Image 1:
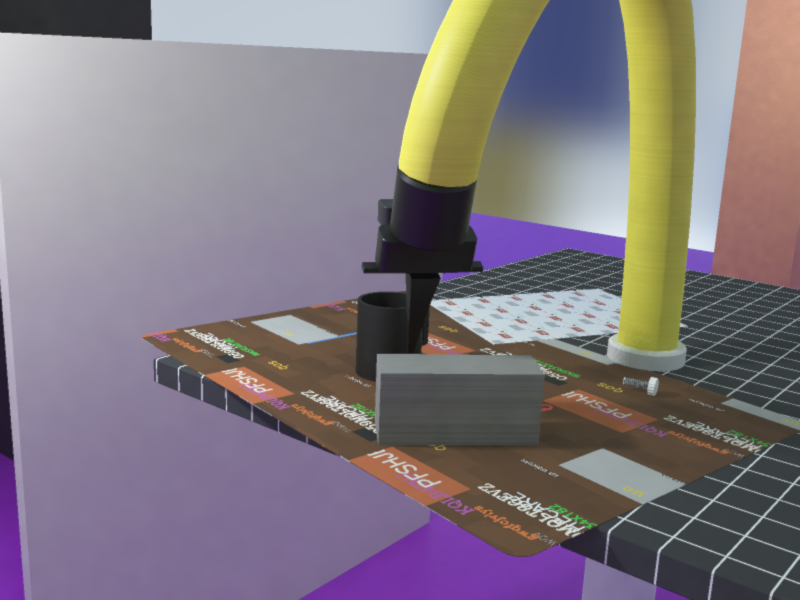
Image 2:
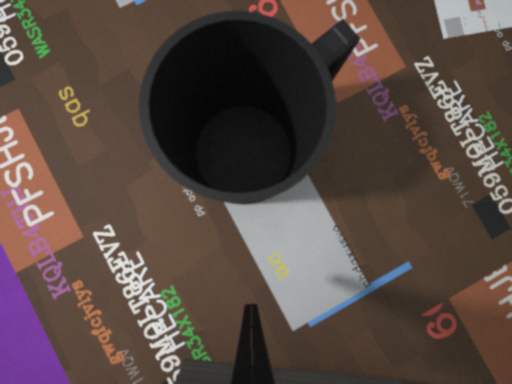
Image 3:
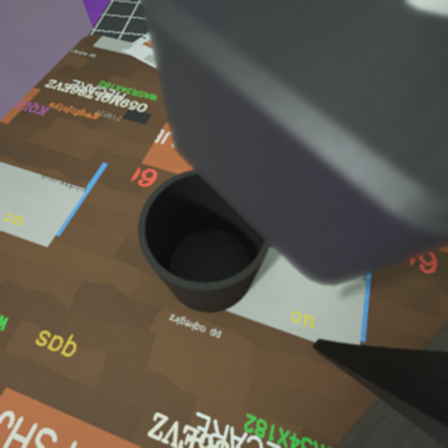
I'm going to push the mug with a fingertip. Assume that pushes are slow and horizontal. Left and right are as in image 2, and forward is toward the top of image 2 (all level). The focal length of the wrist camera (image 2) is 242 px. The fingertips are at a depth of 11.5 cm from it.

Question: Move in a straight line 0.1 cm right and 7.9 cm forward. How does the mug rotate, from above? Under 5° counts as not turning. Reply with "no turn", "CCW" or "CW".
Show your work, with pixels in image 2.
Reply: The push goes from (251, 306) to (252, 142).
In image 2, it goes mostly up.
The center of mass is at (250, 132). Projected to the push's height, it's at (251, 123).
The push's line passes through the center of mass.
Pushing up, through the center of mass, slides it with almost no turn.
Answer: no turn
